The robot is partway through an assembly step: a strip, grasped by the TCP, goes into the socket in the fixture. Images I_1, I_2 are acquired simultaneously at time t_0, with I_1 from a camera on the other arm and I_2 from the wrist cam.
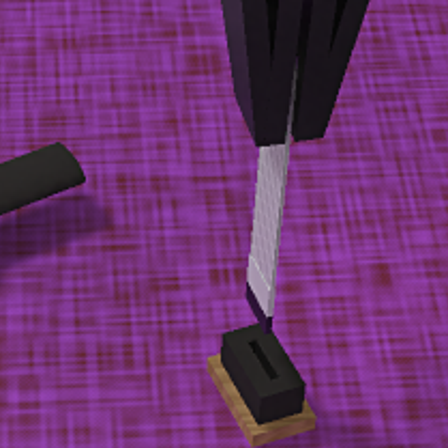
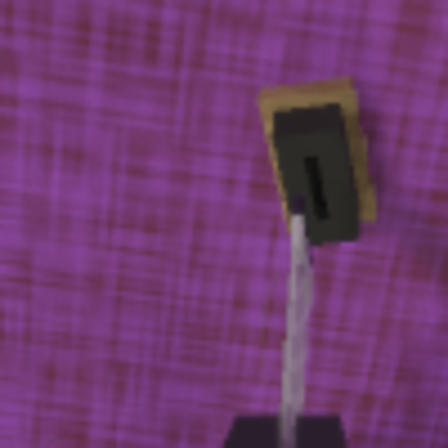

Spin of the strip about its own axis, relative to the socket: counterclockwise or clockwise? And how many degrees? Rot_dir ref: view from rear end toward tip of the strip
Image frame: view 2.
Clockwise, 3 degrees
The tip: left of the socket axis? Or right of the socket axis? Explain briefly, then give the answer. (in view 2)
Tip at (303, 227), socket at (317, 190)
Gap along the axis ≈ 9.7 mm
Pushed straight in, it lands at (306, 185)
Its miss has a component of 11.5 px left
Scale that way ≈ 7.91 px/mm
Offset = 11.5 / 7.91 = 1.5 mm
Final answer: Left
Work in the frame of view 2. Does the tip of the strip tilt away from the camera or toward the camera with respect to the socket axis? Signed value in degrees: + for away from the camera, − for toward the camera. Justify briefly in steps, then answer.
If it were straight, the strip would be seen about 34° from end-on
It's seen about 34° from end-on
Its rear end leans 34 - 34 = 0°
Final answer: 0
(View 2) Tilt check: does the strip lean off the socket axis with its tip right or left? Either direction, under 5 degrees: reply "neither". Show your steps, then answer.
Tip at (303, 227)
30 mm back along its center line: (293, 387)
If it were straight, that would be at (292, 384)
The difference has a component of 0.9 px right
At about 9.48 px/mm, that's 0.9 / 9.48 = 0.1 mm
Its rear end leans asin(0.1 / 30) = 0° that way
Final answer: neither
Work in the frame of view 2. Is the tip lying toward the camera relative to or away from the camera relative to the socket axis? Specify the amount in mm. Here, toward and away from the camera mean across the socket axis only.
Toward, 0.7 mm
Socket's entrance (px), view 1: (263, 358)
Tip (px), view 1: (258, 315)
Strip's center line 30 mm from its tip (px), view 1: (271, 172)
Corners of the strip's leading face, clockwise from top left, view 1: (245, 297), (251, 296), (271, 333), (264, 334)
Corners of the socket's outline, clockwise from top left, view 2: (304, 159), (316, 157), (329, 221), (318, 222)
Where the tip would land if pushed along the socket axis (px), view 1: (254, 356)
